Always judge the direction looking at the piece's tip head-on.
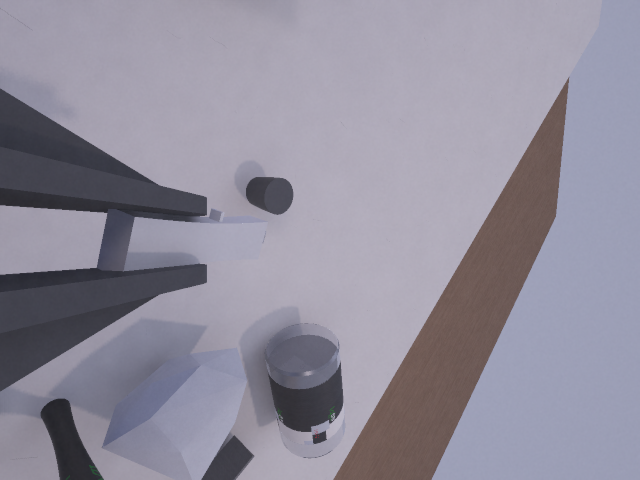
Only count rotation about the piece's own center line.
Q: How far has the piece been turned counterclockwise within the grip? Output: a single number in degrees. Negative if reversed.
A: 18
